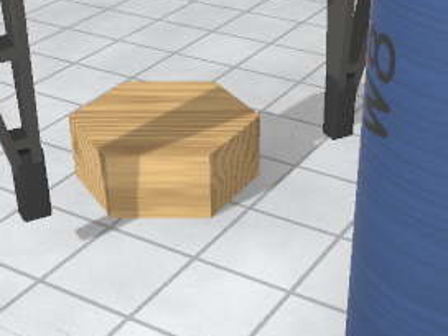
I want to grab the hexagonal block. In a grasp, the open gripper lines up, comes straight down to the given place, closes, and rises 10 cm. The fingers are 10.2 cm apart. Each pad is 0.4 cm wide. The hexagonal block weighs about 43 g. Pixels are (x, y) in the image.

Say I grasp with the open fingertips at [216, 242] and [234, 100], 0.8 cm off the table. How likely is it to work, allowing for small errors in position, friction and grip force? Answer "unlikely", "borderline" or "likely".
borderline
